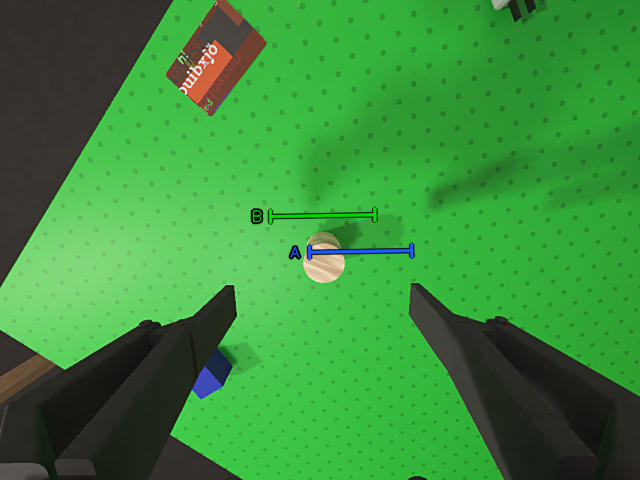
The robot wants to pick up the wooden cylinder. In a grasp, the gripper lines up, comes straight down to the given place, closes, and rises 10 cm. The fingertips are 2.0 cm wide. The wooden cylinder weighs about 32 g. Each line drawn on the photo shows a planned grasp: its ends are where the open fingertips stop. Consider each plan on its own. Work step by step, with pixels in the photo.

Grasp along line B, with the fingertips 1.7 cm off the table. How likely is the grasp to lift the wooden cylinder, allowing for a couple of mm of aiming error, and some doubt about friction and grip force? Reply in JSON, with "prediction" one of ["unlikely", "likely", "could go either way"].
Open fingertips: [270, 216] and [374, 214]
Way in: clear.
Between the pads: nothing. They close 0.9 cm to the side of it.
Answer: {"prediction": "unlikely"}

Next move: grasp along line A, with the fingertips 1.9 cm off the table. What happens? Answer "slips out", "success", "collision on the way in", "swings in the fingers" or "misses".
Open fingertips: [309, 252] and [411, 250]
Way in: a finger hits the wooden cylinder at [304, 255].
Answer: collision on the way in
